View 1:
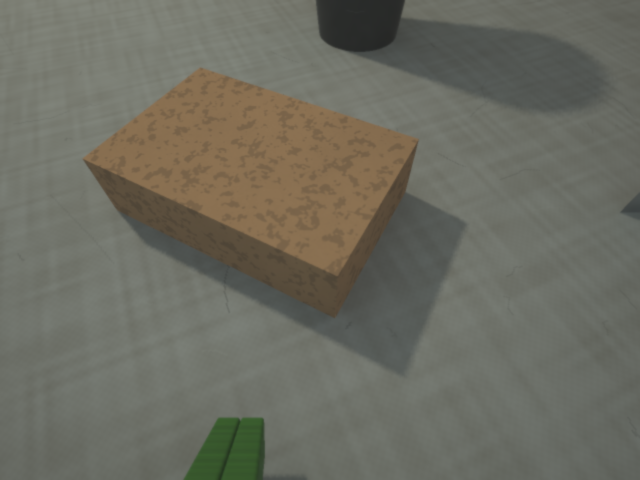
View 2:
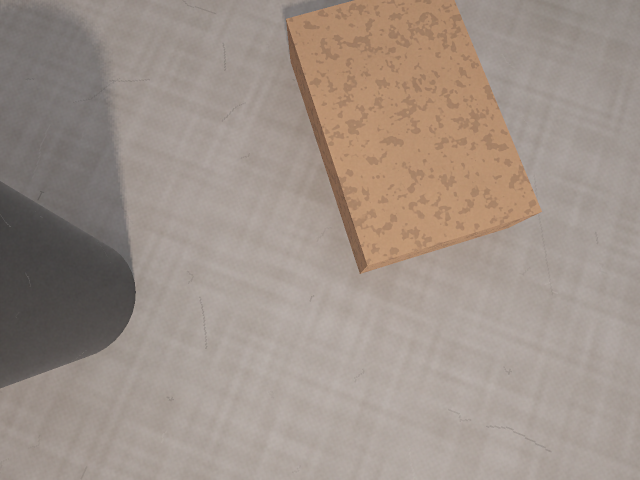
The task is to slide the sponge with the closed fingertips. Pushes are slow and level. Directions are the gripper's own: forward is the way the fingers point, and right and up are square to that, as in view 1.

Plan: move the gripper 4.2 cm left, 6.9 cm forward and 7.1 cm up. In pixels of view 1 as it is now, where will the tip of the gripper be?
[170, 174]

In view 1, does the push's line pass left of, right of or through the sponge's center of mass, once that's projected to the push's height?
Left of it

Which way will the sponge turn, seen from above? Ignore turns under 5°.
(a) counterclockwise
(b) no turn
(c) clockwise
c

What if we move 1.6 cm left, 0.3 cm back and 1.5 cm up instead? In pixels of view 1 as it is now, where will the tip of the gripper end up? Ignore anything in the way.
[172, 391]

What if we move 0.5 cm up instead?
[240, 419]
